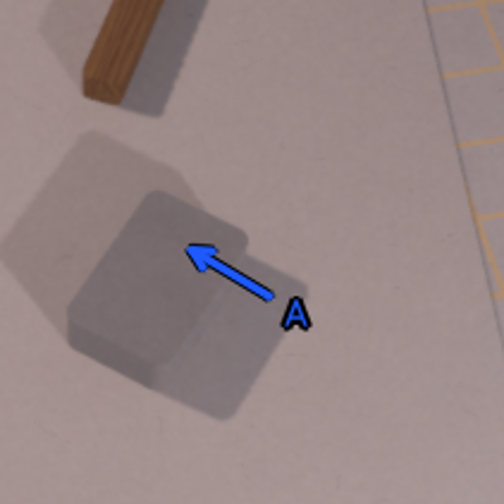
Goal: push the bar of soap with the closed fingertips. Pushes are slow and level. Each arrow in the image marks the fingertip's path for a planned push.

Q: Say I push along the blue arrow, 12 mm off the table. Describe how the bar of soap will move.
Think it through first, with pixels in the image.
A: The push goes from (269, 296) to (191, 249).
In the image, it goes mostly left.
The center of mass is at (157, 289).
The push's line passes above the center of mass.
Pushing left, above the center of mass, turns it counterclockwise.
Answer: It slides, and turns counterclockwise by about 30° (seen from above).
